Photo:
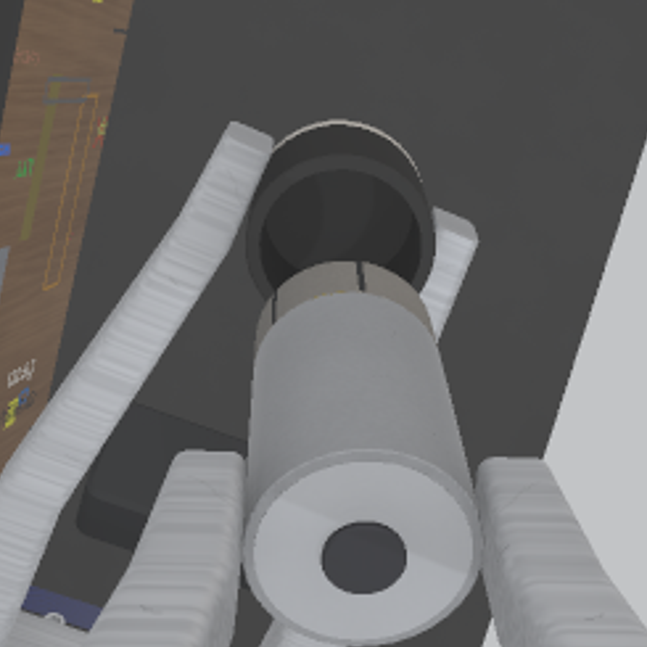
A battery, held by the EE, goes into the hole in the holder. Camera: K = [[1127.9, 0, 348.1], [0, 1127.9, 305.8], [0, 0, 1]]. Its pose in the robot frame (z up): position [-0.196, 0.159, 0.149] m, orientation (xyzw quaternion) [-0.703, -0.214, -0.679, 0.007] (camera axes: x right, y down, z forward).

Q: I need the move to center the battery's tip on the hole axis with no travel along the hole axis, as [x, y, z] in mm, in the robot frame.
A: [-4.2, 4.6, -1.6]

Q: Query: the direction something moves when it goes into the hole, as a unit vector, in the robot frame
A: [0.75, 0.62, -0.21]

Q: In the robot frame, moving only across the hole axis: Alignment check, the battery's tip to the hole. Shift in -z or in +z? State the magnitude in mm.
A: -z, 2 mm

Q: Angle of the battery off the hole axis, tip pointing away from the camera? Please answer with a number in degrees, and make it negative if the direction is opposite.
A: -2

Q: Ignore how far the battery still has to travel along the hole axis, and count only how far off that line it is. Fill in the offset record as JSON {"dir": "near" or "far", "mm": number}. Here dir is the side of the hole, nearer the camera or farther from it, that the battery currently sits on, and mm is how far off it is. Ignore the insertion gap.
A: {"dir": "far", "mm": 6}

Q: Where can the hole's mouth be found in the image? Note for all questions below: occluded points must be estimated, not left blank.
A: [340, 248]

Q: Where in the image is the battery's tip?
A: [344, 341]

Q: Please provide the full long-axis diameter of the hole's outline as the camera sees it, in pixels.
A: 162 px

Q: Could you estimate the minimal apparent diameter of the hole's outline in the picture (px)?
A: 152 px

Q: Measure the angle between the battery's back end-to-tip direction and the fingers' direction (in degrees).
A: 2 deg

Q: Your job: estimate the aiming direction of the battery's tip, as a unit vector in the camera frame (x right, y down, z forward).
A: [-0.04, -0.43, 0.90]

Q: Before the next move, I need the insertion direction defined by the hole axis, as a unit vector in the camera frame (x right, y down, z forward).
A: [-0.03, -0.39, 0.92]

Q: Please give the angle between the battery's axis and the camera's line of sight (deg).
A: 27 deg

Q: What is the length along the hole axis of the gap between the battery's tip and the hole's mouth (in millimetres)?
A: 22 mm

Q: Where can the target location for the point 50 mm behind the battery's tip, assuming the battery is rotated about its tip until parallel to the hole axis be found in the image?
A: [355, 539]

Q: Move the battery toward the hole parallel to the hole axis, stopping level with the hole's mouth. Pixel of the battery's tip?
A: [341, 284]
